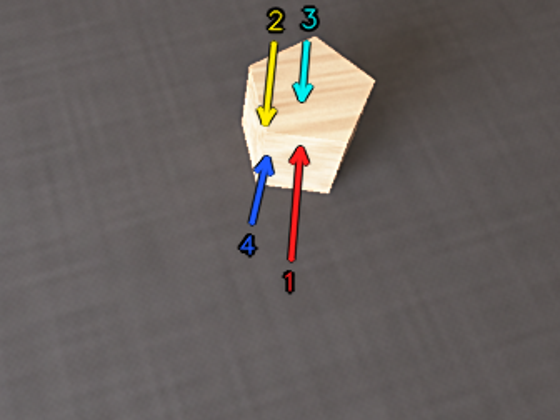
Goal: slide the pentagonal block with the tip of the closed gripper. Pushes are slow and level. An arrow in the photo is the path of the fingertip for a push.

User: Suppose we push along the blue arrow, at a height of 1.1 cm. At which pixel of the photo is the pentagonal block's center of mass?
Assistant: (303, 119)

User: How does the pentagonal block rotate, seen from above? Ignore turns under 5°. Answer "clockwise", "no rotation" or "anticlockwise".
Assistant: clockwise
